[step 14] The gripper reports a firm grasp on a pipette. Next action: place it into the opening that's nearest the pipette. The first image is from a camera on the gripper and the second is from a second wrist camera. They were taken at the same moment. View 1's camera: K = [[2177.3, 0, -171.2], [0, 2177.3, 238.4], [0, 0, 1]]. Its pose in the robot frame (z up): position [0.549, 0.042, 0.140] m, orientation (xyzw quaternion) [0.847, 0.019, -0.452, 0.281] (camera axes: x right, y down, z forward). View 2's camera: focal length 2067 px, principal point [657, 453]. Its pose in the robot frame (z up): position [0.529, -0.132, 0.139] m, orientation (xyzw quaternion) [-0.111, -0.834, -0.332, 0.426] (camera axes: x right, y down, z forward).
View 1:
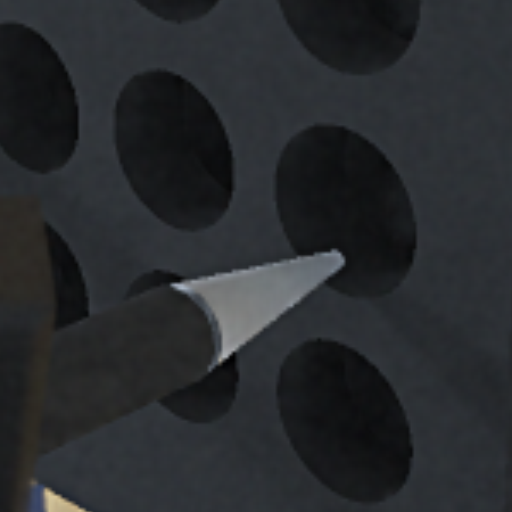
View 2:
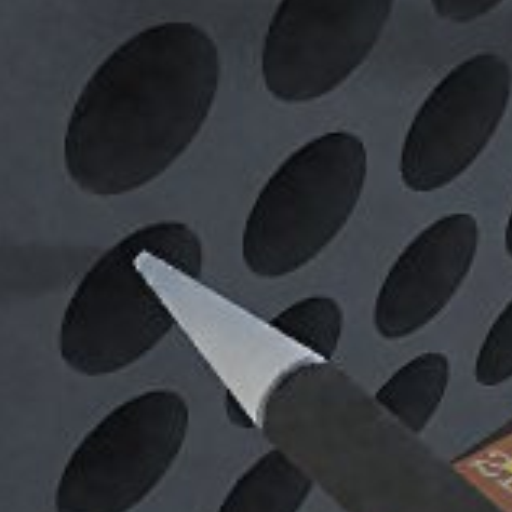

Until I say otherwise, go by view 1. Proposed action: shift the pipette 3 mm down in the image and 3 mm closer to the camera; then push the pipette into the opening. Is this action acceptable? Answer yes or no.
No. That move goes the wrong way. Swing the pipette's back end 3° farther from the camera, pivoting on its tip. Move the pipette 3 mm up in the image and 3 mm closer to the camera. Then guide it straight in.
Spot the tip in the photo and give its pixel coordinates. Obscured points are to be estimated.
[337, 259]
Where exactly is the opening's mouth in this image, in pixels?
[343, 212]
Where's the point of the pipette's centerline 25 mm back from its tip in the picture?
[87, 374]
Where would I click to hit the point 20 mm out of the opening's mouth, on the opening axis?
[138, 306]
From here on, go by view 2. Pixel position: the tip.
[141, 259]
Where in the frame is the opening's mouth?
[132, 299]
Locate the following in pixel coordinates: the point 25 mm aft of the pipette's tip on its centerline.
[386, 478]
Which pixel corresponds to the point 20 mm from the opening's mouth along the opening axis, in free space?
[331, 460]
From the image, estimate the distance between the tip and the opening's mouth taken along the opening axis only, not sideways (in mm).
0 mm
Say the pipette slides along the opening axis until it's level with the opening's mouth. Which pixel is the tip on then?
[139, 257]
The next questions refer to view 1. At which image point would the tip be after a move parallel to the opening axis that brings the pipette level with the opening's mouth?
[338, 258]
